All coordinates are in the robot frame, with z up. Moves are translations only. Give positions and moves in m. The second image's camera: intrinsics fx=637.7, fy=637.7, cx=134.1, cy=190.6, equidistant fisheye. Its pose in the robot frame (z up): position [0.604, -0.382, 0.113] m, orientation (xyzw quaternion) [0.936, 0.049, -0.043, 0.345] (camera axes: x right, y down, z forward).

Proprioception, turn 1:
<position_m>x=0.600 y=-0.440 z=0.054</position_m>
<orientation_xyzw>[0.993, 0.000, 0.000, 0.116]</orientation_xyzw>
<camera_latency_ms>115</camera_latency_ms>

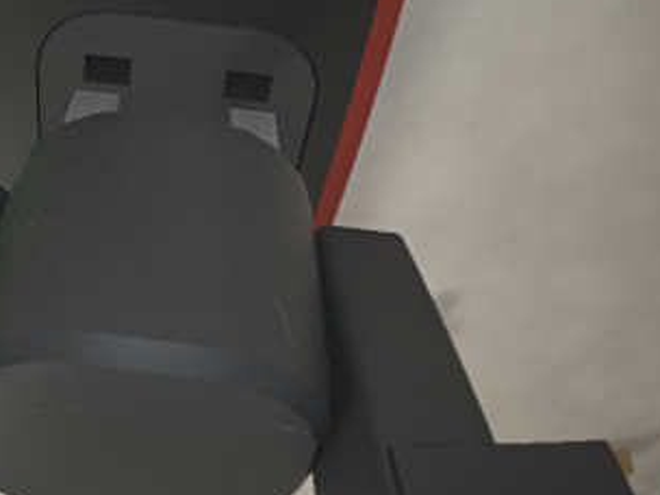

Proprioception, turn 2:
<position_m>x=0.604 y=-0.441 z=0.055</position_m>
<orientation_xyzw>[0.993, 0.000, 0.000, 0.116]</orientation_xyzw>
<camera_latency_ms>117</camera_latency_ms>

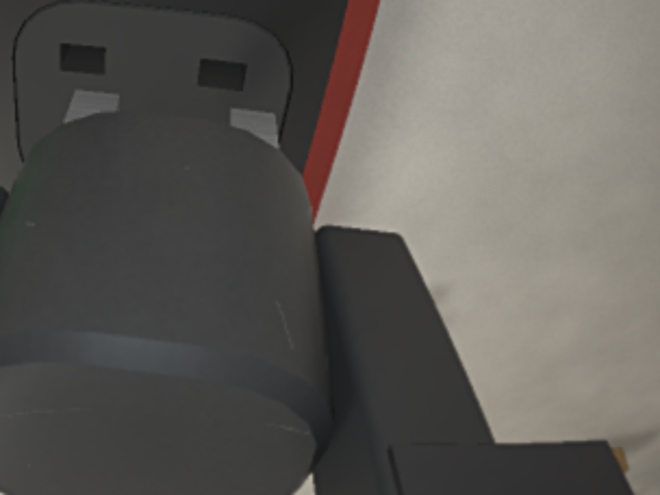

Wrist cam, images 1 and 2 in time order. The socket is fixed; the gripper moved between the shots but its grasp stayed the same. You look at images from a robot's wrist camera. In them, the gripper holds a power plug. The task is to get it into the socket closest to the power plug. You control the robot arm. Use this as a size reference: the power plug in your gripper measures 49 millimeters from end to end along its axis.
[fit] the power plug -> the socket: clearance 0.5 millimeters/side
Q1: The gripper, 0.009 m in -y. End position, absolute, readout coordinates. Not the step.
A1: x=0.604 y=-0.450 z=0.055
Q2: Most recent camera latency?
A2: 117 ms
